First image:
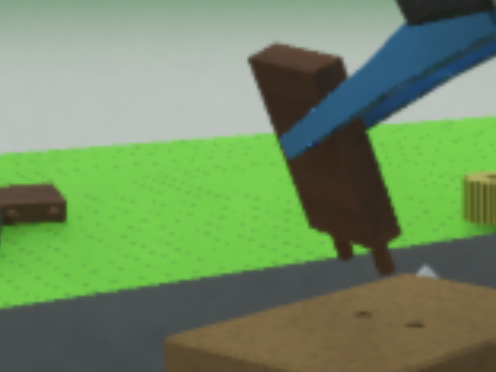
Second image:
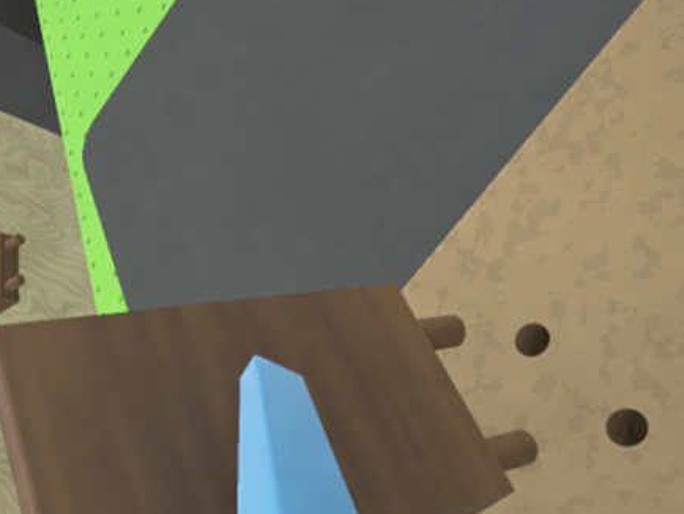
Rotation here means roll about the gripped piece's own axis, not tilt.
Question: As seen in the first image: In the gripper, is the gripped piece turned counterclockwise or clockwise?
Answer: Clockwise
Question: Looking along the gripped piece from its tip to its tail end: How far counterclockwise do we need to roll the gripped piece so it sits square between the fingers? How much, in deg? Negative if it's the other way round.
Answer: -18
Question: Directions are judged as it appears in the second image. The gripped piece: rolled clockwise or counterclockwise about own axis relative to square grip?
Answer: Clockwise
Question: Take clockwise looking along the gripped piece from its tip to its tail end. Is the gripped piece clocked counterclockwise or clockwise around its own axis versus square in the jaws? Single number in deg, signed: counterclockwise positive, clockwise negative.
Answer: 18
